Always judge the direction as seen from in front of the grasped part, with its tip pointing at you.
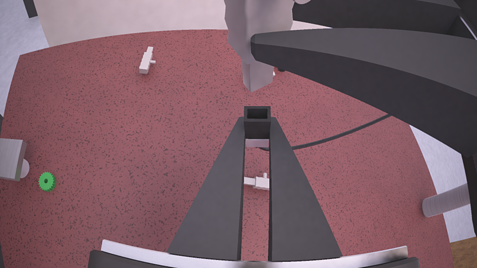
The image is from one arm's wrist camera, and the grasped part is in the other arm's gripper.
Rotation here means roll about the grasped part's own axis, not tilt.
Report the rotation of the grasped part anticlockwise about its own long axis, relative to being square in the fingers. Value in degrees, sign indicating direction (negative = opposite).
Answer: -32

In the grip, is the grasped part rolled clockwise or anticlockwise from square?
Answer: Clockwise
